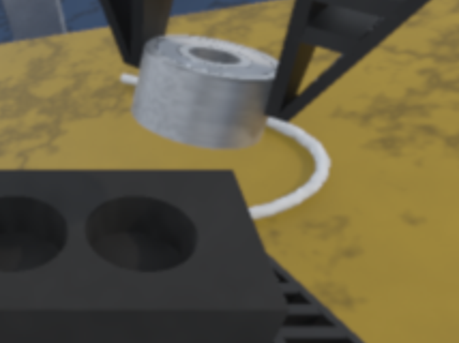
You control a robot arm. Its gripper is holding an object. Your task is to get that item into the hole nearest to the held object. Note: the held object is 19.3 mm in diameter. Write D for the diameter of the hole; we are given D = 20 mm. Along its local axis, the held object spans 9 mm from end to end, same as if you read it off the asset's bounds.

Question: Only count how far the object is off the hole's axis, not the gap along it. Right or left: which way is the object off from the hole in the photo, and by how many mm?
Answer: Right, 5.0 mm

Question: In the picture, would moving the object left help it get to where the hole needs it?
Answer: Yes

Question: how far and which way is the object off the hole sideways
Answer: 5.0 mm right

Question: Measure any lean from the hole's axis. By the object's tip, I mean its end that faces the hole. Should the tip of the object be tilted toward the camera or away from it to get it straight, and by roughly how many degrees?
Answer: Away from the camera, 10.0°

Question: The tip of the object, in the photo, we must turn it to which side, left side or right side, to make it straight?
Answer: right
